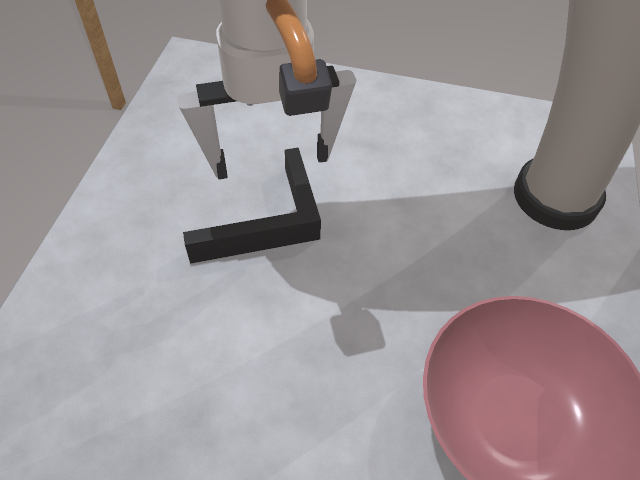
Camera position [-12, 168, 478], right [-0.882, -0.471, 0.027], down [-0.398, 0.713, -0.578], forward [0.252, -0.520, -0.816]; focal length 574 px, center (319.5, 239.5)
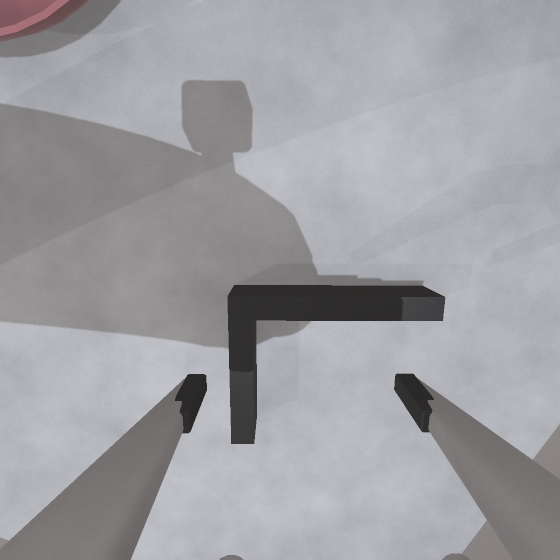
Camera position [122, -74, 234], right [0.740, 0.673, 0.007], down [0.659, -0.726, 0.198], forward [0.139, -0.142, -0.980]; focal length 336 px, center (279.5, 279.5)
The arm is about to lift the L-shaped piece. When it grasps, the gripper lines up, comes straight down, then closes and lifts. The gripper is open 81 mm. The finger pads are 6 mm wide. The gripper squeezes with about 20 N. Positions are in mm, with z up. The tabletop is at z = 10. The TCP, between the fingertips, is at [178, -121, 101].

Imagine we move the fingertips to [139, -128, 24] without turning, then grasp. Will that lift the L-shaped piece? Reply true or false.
false

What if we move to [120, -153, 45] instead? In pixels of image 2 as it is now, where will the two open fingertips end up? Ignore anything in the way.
[116, 312] and [254, 311]

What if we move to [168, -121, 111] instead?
[183, 380] and [386, 380]

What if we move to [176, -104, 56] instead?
[241, 319] and [387, 319]

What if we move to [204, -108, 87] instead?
[273, 384] and [443, 384]

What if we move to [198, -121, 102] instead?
[242, 412] and [427, 412]

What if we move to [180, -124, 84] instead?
[213, 372] and [381, 372]

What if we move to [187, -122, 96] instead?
[224, 391] and [403, 390]
